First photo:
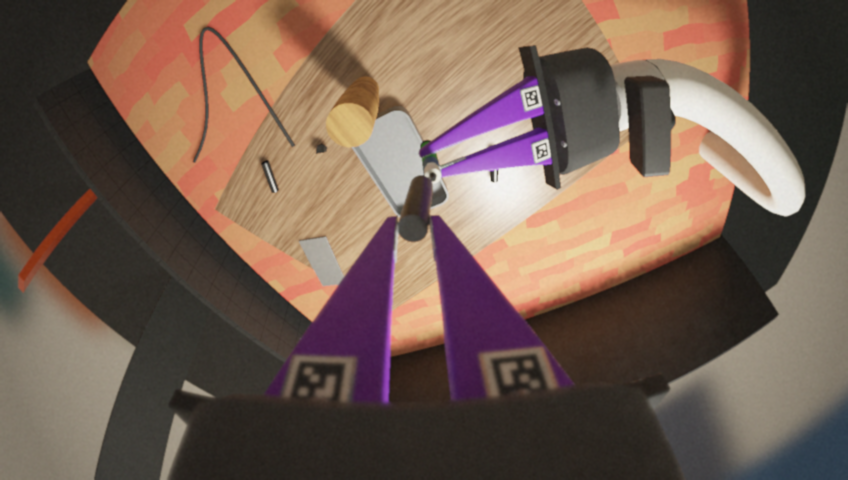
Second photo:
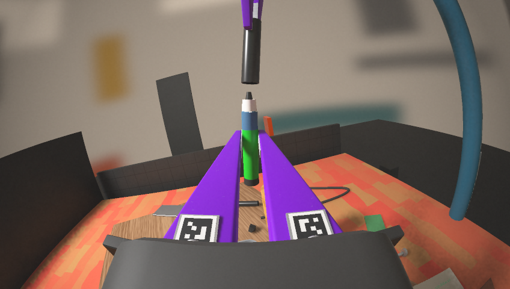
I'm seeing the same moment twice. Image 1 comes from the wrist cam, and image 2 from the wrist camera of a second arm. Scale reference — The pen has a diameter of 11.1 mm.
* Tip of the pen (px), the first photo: (433, 179)
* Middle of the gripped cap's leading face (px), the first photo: (421, 185)
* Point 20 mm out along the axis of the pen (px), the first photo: (436, 192)
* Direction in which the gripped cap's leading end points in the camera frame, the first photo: [0.08, -0.52, 0.85]
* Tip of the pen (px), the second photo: (248, 91)
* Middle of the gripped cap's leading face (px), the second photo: (250, 83)
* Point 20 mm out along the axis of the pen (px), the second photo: (248, 65)
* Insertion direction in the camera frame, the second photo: [0.03, 0.96, 0.28]
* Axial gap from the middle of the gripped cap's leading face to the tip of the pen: 6.8 mm
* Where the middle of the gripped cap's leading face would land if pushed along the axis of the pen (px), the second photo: (250, 91)
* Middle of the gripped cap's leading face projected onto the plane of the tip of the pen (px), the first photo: (421, 181)
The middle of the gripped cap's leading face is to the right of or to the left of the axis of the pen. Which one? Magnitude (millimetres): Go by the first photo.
7.8 mm left
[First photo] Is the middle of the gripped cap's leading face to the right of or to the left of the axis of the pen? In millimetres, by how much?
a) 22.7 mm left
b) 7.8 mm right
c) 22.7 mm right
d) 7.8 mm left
d
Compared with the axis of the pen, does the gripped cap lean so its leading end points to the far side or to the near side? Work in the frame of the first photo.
Far side
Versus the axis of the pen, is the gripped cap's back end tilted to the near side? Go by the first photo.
Yes
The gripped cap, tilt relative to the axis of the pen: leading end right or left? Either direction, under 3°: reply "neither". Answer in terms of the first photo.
Right
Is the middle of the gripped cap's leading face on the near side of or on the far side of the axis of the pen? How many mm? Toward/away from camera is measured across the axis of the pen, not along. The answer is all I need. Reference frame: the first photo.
0.3 mm to the far side
